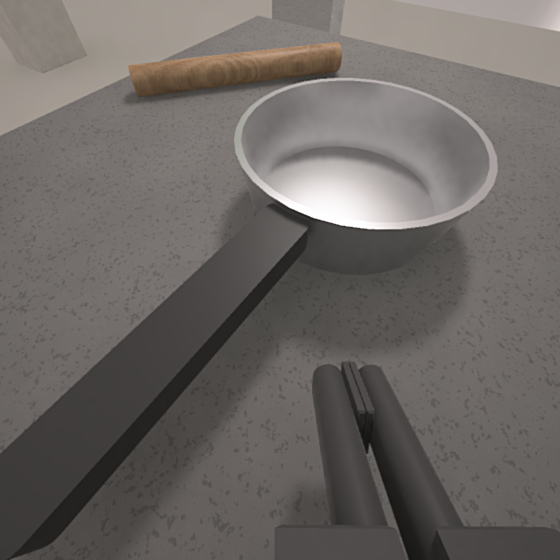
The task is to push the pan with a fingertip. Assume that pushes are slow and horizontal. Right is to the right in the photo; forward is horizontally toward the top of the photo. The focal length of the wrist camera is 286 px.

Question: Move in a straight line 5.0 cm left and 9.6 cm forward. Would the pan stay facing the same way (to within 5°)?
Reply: No

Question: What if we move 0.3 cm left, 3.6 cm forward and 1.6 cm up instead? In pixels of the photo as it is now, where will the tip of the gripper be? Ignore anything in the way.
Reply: (332, 260)

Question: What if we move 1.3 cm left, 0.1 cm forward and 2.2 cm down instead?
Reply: (300, 391)

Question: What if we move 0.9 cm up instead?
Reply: (352, 371)

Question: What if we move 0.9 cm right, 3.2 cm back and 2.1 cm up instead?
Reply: (433, 521)

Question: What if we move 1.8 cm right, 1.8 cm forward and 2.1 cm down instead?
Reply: (372, 348)

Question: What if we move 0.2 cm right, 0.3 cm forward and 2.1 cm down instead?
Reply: (339, 385)

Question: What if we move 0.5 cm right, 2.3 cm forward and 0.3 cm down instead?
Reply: (350, 317)
